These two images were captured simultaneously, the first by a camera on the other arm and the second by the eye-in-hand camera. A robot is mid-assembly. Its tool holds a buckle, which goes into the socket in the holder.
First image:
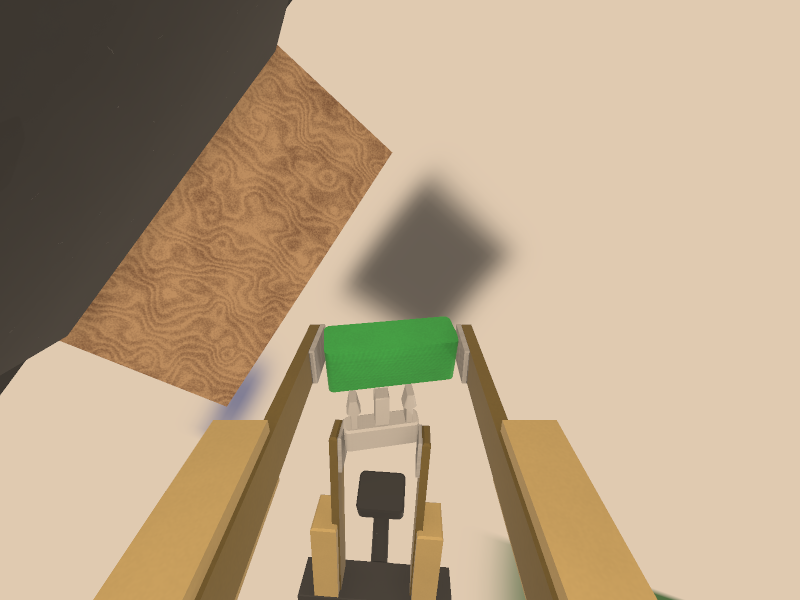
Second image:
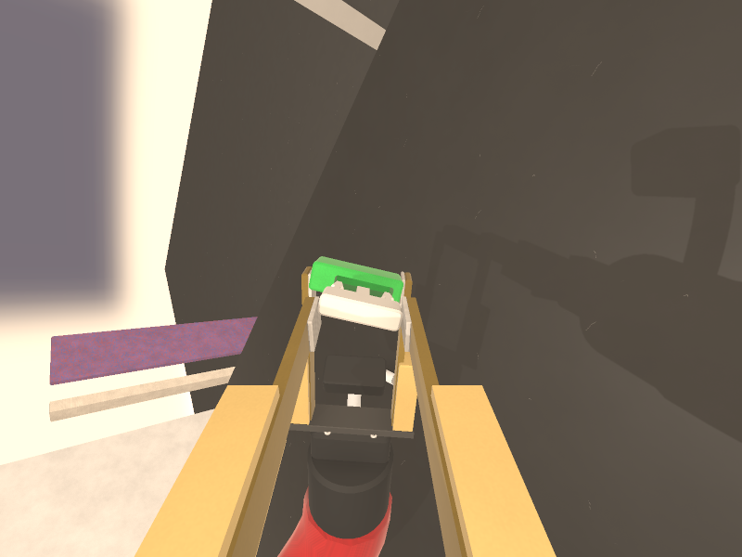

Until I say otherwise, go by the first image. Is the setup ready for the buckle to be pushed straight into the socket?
No. Shift the buckle 1 mm left. Then guide it straight in.
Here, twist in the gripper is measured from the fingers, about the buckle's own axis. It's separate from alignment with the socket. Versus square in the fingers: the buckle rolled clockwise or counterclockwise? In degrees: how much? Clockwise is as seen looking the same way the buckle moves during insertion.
13° clockwise
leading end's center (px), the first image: [381, 392]
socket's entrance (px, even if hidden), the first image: [380, 375]
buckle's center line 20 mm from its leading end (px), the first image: [381, 420]
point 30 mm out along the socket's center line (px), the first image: [380, 417]
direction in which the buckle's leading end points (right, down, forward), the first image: [0.03, -0.82, -0.57]
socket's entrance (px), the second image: [363, 288]
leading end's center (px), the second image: [362, 292]
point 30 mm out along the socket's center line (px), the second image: [362, 302]
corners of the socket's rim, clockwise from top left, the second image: [335, 274], [394, 288], [390, 301], [332, 288]
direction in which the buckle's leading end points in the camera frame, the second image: [0.00, -0.20, 0.98]
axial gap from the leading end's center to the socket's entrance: 12 mm
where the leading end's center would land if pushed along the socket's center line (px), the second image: [362, 287]
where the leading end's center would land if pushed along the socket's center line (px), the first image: [381, 374]
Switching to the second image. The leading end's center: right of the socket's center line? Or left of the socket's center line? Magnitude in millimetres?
1 mm left
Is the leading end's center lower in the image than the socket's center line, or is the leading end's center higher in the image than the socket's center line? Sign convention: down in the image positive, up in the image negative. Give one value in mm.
0
